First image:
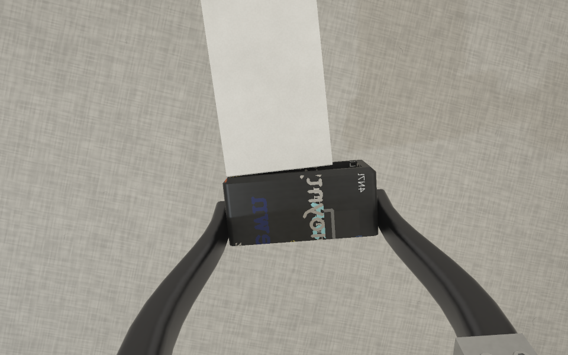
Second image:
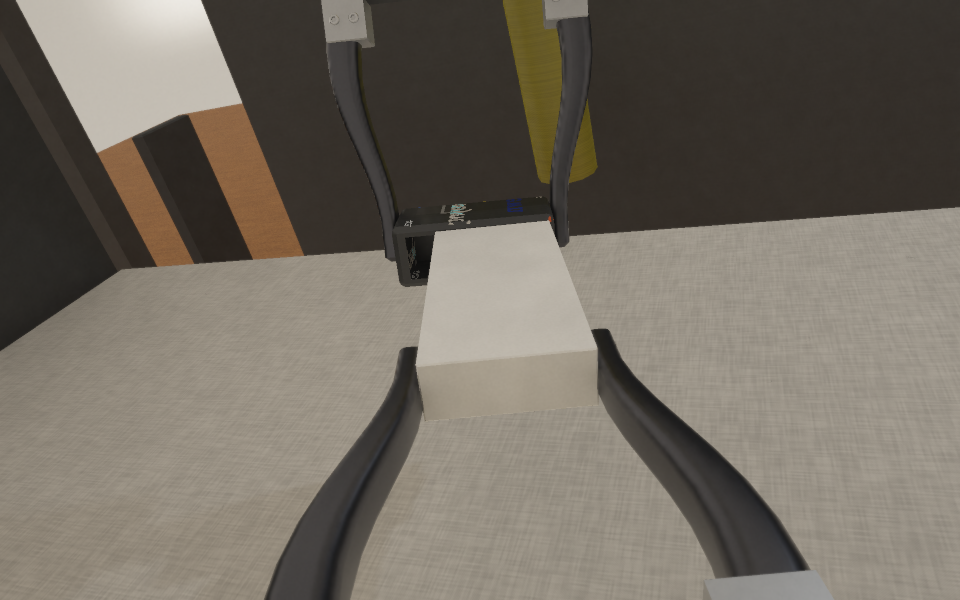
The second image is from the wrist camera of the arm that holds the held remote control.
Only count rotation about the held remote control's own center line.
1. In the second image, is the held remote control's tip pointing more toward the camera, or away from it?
Away
